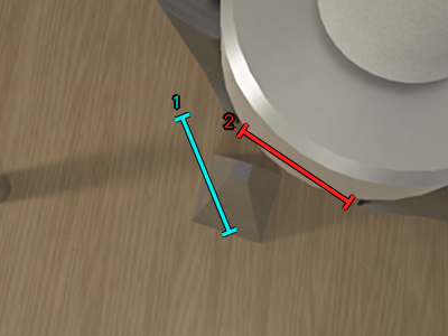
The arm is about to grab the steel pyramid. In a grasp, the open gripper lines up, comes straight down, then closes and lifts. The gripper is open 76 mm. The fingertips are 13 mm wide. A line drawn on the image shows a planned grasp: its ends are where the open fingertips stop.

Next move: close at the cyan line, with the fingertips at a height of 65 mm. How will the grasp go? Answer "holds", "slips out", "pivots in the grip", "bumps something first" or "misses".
slips out
